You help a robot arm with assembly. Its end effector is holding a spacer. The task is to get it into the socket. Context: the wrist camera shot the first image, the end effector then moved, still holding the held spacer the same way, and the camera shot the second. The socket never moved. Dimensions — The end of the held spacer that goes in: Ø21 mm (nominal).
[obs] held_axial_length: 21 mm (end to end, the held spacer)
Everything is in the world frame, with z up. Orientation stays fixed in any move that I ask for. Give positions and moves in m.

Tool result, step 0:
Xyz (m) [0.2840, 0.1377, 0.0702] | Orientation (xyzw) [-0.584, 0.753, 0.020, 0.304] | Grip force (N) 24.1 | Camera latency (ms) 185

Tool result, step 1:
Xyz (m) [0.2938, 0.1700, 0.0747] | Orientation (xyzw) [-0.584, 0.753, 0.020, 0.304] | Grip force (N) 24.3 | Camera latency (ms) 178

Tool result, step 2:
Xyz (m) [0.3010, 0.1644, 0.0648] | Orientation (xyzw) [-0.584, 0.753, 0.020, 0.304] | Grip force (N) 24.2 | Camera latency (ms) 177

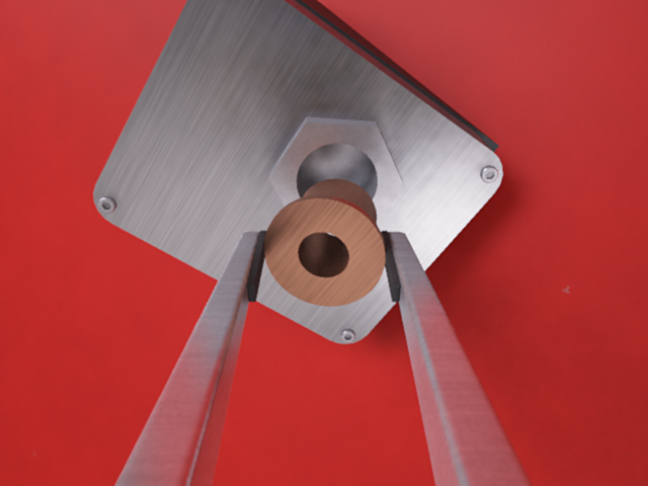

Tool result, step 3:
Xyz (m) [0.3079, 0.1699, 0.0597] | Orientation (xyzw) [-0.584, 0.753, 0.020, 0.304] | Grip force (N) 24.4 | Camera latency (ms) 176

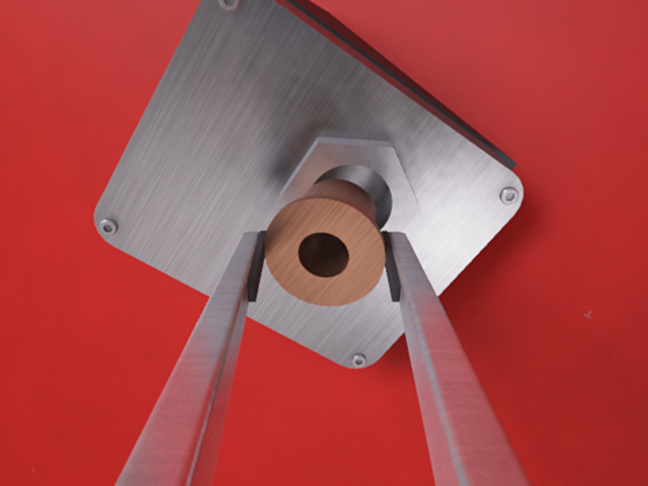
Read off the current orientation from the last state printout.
[-0.584, 0.753, 0.020, 0.304]
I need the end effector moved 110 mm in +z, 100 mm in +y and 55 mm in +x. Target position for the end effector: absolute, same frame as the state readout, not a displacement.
[0.3629, 0.2699, 0.1697]
